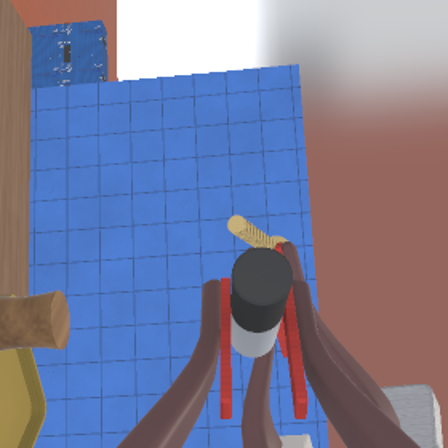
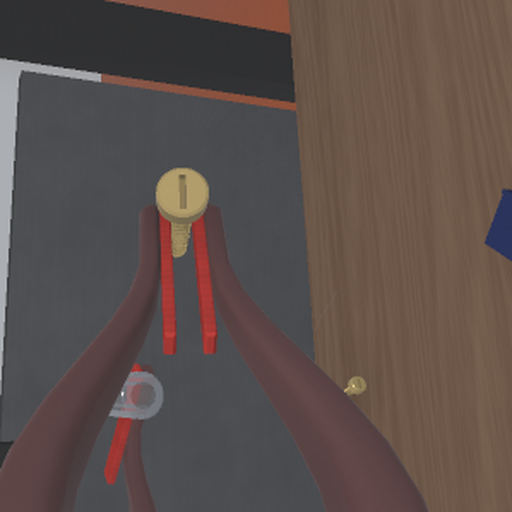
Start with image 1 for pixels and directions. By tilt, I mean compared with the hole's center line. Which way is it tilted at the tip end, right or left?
left
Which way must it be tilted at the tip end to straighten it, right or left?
right
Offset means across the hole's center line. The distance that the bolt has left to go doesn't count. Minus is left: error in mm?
-6 mm
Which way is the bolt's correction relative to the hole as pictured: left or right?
Right
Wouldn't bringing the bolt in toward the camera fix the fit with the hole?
Yes
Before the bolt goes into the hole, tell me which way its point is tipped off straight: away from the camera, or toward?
Toward
